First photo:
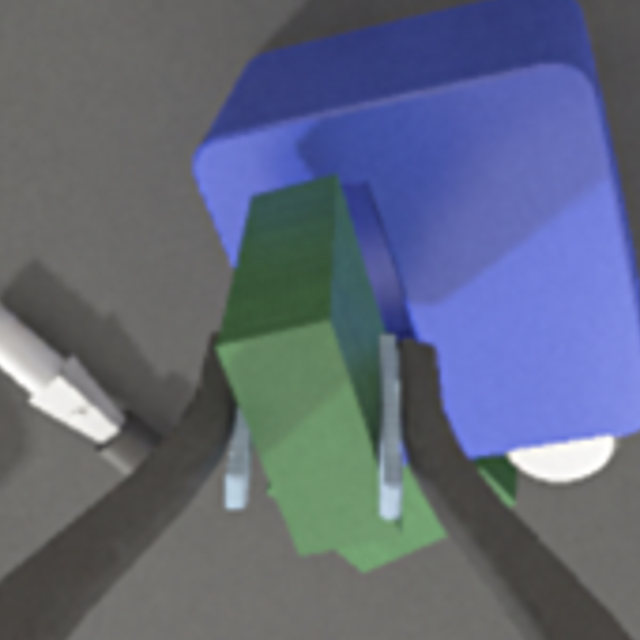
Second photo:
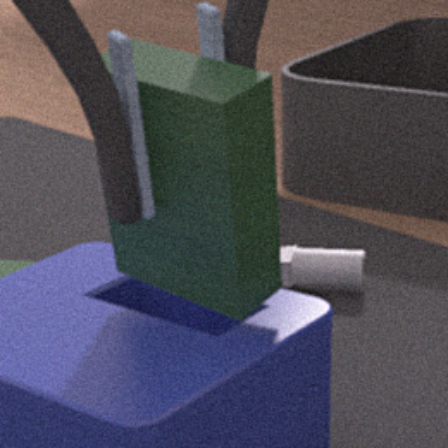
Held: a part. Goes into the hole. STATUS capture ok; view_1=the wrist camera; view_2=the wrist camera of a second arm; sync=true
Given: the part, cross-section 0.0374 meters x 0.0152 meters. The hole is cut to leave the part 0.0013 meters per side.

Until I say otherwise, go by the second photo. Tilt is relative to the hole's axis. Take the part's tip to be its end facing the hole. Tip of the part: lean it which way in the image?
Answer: Left
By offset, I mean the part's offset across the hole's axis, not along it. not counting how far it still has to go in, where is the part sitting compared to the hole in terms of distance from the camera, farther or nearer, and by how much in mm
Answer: nearer, 3.1 mm
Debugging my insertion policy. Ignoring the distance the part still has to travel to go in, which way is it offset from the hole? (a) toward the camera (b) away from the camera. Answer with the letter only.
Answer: a
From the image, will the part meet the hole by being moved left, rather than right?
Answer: Yes
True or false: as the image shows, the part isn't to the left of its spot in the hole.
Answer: True
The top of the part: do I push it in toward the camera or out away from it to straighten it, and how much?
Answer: Out away from the camera, 11 degrees
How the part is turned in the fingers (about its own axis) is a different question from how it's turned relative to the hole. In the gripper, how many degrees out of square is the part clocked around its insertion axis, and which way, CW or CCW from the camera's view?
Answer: 19° CCW
